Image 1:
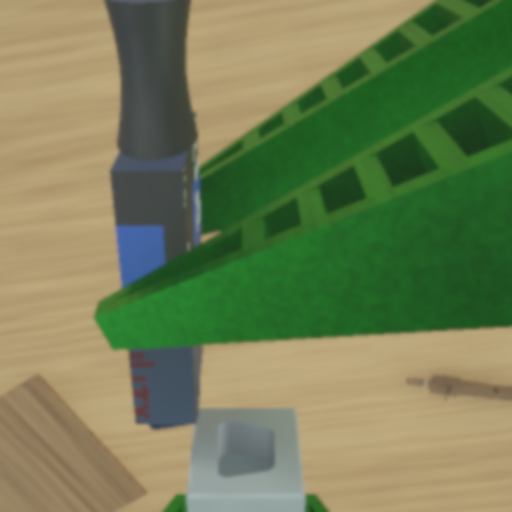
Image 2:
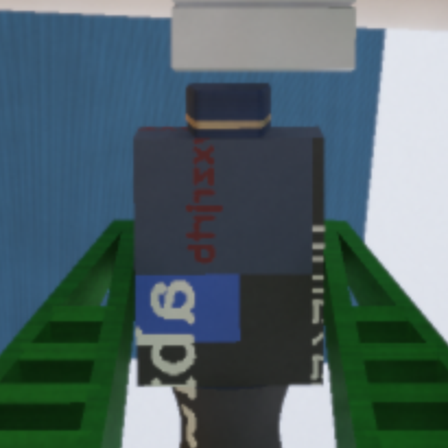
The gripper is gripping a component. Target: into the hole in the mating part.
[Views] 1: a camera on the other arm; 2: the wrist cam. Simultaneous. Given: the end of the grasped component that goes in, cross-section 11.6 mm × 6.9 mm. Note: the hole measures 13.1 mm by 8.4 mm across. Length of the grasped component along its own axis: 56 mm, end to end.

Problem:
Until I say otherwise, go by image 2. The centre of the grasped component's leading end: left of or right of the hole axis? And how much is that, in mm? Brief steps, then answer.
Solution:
Tip at (228,86), hole at (261,63)
Gap along the axis ≈ 4.5 mm
Pushed straight in, it lands at (228,53)
Its miss has a component of 32.5 px left
Scale that way ≈ 7.86 px/mm
Offset = 32.5 / 7.86 = 4.1 mm
So: left, 4.1 mm
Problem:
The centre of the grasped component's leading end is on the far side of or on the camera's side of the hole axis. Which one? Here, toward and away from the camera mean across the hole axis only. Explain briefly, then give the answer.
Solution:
Image 2: tip at (228,86), hole at (261,63)
Image 1: tip at (176,407), hole at (245,447)
Let g be the gap along the axis, d the offset away from image 2's camera, and s the offset to the right in image 2
s ≈ -4.1 mm
In image 2 it looks 3.2 mm out along the axis: 0.99 g - 0.12 d = 3.2
In image 1 it looks -10.3 mm across the axis (right is positive): -1.0 d + 0.02 s = -10.3
Solving: g = 4.5 mm, d = 10.2 mm
So: far side
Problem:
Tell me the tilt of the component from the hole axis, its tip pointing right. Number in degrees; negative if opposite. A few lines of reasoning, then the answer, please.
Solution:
Tip at (228,86)
30 mm back along its center line: (229,304)
If it were straight, that would be at (227,304)
The difference has a component of 1.9 px right
At about 7.32 px/mm, that's 1.9 / 7.32 = 0.3 mm
Its rear end leans asin(0.3 / 30) = 1° that way, so its tip points left
So: -1
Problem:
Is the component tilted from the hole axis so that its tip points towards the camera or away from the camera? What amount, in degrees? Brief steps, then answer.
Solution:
Tip at (228,86)
30 mm back along its center line: (229,304)
If it were straight, that would be at (227,304)
The difference has a component of 0.5 px away from the camera
At about 2.82 px/mm, that's 0.5 / 2.82 = 0.2 mm
Its rear end leans asin(0.2 / 30) = 0° that way
So: 0°
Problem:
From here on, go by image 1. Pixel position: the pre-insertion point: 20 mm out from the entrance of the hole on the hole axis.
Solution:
(245,328)
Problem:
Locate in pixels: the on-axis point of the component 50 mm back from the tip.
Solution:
(152,48)
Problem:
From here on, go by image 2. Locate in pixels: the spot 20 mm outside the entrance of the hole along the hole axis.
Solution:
(260,223)
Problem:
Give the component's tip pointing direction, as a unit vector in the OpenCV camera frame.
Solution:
[0.00, -0.99, -0.10]
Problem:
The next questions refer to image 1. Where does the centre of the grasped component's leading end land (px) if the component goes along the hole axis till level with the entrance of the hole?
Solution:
(177,431)
